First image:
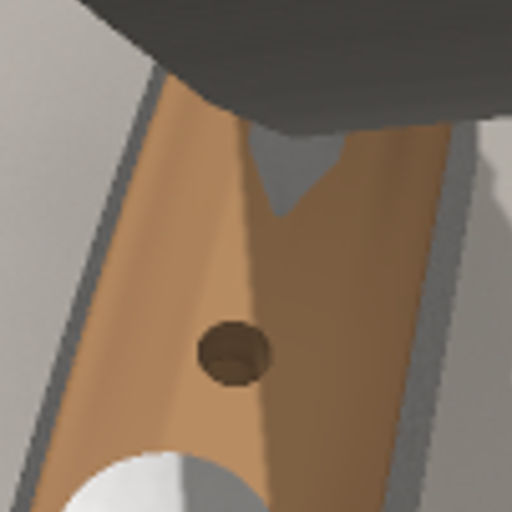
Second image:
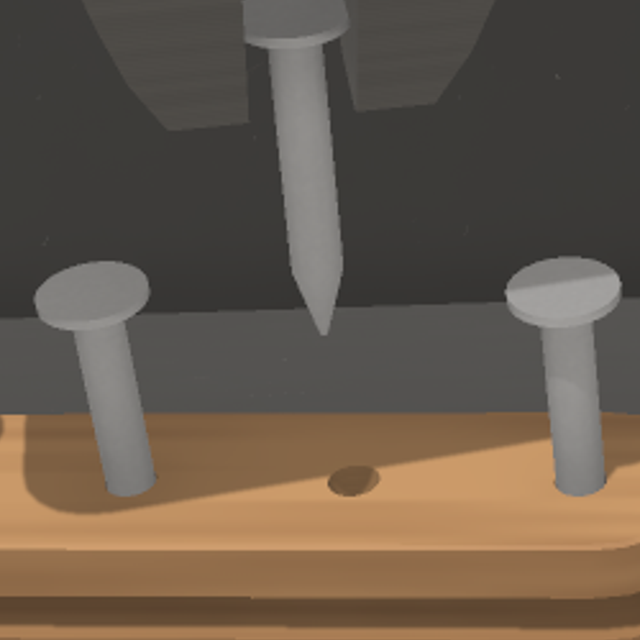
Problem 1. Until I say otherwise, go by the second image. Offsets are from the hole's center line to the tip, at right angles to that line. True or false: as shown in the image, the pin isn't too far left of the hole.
False
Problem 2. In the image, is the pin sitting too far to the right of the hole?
No
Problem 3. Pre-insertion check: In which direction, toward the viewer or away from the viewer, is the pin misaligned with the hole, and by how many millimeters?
Away from the viewer, 1 mm
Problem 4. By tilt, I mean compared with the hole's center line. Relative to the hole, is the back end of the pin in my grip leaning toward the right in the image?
Yes
